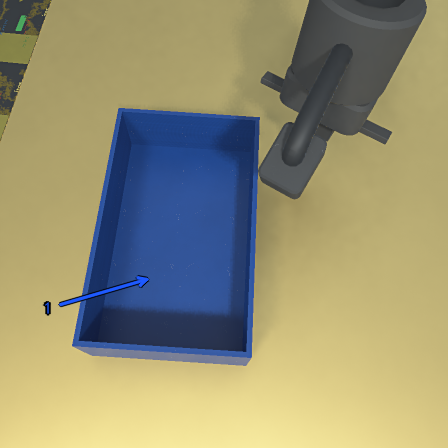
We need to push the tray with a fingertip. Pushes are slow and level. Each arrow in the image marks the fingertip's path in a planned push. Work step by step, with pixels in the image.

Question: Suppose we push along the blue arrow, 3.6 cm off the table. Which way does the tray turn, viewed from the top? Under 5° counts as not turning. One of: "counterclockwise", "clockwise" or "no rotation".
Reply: Center of mass: (180, 234)
Path: (60, 304) to (146, 279)
Looking along the push, its line passes 3.7 cm right of the center of mass.
Pushing on the right turns it counterclockwise.
Answer: counterclockwise
